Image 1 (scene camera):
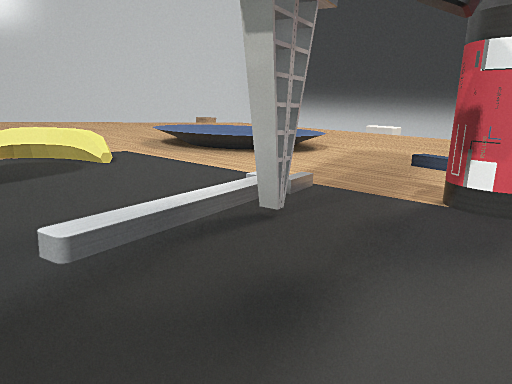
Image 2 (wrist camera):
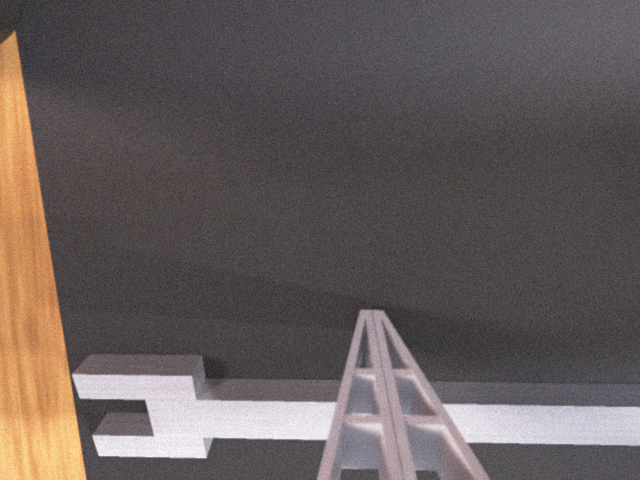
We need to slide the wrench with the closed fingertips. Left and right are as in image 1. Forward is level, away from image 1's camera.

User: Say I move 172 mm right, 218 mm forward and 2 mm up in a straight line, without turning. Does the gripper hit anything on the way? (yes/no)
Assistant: yes
